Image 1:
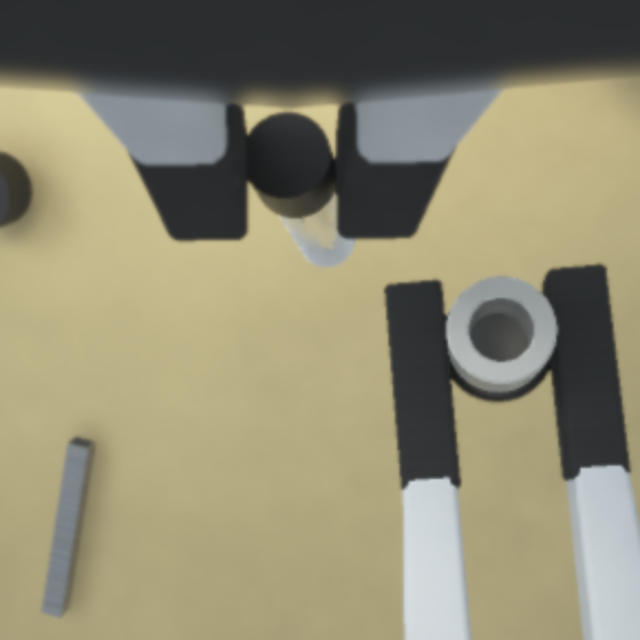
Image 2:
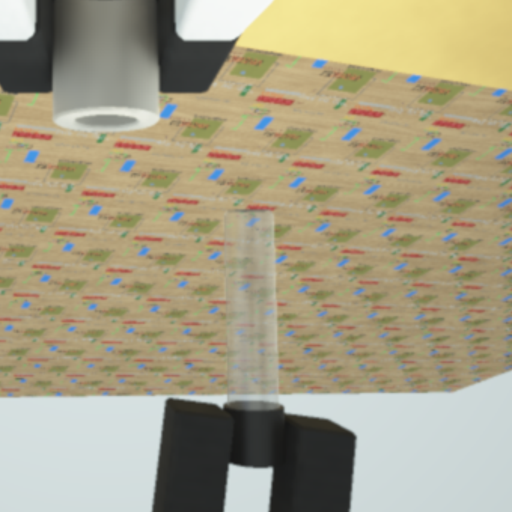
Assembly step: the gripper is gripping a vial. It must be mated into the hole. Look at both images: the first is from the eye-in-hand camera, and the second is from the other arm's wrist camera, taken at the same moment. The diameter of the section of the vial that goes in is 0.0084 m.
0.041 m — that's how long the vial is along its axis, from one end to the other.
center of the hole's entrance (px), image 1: (501, 329)
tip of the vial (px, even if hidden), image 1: (327, 240)
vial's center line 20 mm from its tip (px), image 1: (310, 205)
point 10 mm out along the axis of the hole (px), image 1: (503, 321)
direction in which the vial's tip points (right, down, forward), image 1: [0.13, 0.17, 0.98]
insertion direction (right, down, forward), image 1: [0.13, 0.14, 0.98]
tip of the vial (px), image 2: (248, 210)
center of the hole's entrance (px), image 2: (105, 121)
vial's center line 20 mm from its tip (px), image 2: (251, 329)
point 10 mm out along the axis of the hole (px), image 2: (106, 185)
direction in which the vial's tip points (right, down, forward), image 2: [0.00, -0.99, 0.12]
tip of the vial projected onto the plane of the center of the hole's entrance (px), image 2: (245, 137)
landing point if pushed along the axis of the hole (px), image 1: (336, 256)
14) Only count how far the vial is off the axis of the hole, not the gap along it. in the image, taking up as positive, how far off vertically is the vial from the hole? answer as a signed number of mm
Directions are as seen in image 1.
+12.0 mm
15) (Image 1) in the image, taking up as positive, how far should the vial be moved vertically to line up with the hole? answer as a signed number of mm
-12.0 mm
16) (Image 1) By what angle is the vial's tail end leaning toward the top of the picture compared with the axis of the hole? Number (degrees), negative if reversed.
2
